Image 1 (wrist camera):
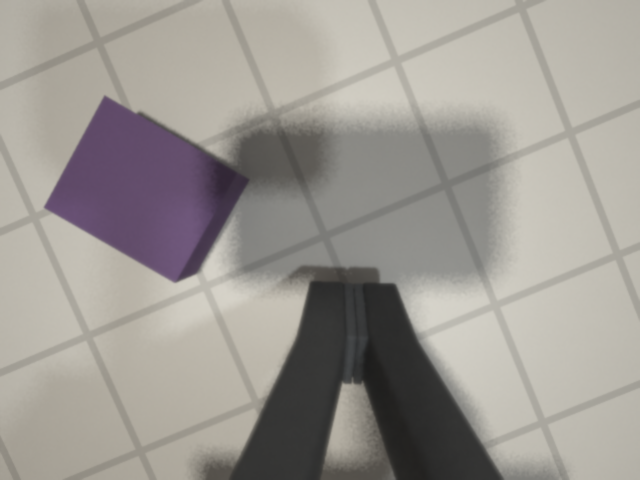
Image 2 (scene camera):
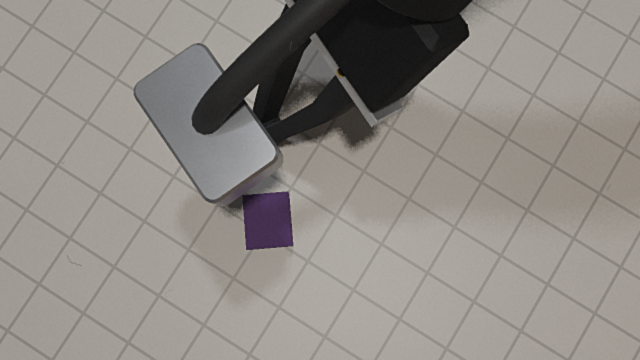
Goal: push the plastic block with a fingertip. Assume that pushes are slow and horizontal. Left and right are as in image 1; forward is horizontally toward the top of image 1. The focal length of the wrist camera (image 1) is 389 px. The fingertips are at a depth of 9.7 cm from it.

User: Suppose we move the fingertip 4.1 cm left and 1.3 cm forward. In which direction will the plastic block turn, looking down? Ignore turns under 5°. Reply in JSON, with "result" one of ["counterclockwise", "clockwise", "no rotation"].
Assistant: {"result": "clockwise"}

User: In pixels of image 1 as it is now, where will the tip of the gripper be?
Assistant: [188, 254]

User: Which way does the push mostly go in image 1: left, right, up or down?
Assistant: left

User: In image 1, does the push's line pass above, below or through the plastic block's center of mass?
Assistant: Below it
